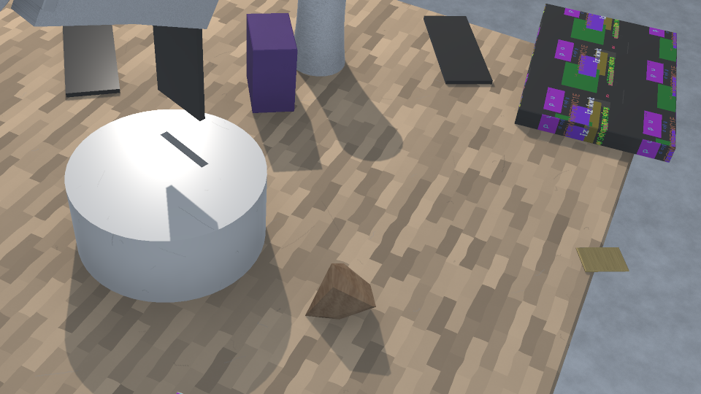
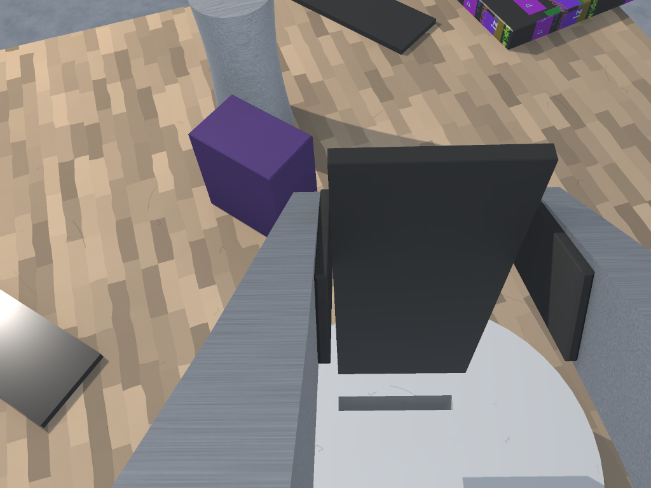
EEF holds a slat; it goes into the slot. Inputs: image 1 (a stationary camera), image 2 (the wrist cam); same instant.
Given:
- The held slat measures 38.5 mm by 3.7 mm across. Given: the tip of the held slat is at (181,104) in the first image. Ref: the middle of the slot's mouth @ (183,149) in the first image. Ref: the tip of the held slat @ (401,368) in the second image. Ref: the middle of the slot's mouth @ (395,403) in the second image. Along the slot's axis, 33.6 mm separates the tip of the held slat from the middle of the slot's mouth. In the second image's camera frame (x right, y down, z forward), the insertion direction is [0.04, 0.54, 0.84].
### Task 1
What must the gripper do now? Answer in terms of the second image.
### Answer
It's lined up and straight, so push it straight in.
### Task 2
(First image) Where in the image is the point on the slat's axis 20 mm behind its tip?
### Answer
(179,75)
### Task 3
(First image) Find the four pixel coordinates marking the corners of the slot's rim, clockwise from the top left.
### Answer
(160,134), (166,131), (208,163), (201,167)
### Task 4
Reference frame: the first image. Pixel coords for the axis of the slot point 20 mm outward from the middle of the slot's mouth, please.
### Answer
(182,122)
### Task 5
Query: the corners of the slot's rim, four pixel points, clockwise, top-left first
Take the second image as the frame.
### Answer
(338,396), (451,395), (453,409), (338,411)
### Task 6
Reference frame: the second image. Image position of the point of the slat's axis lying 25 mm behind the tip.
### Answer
(407,333)
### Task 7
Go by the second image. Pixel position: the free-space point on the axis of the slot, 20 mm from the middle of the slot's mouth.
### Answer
(398,383)
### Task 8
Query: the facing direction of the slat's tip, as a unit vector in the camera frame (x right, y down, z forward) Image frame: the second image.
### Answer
[0.04, 0.54, 0.84]
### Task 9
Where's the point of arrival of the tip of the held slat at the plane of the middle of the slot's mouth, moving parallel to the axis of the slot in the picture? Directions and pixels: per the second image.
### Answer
(395,403)
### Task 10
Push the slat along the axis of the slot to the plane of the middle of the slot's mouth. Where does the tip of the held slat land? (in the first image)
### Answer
(183,149)
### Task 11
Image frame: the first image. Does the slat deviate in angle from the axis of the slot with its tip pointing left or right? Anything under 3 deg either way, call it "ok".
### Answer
ok
